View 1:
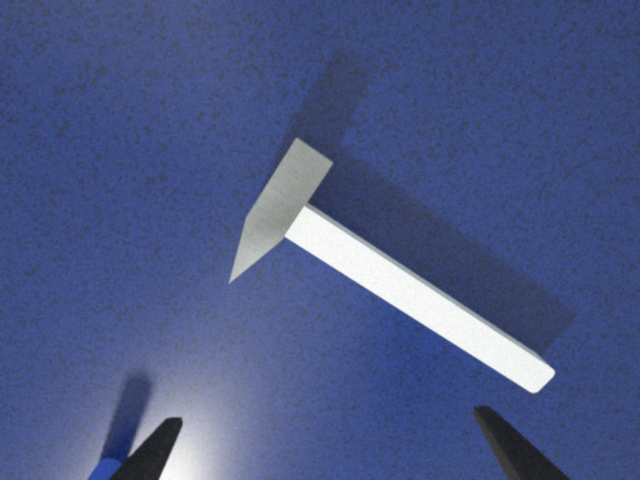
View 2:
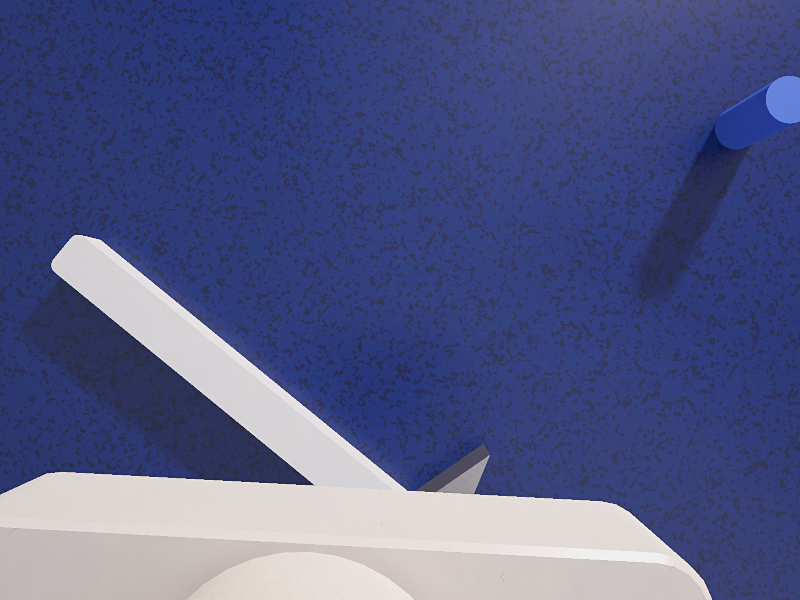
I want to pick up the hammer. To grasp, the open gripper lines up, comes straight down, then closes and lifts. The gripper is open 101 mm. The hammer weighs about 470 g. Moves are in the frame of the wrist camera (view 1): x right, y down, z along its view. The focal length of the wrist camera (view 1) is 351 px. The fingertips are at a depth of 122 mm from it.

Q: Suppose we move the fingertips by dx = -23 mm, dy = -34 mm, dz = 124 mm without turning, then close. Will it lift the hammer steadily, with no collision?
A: No

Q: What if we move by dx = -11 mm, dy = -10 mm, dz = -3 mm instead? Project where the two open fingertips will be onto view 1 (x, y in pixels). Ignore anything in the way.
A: (148, 397) and (446, 385)

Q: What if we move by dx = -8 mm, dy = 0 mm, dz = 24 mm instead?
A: (185, 390) and (427, 381)

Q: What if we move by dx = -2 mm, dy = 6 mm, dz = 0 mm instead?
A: (177, 437) and (468, 427)

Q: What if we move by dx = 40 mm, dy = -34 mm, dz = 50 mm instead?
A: (303, 299) and (510, 292)

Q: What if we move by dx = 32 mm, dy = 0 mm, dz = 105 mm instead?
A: (295, 337) and (451, 331)

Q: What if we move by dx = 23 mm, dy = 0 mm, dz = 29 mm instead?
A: (262, 385) and (496, 376)

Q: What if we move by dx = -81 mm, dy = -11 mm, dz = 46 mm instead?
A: (51, 349) and (262, 341)
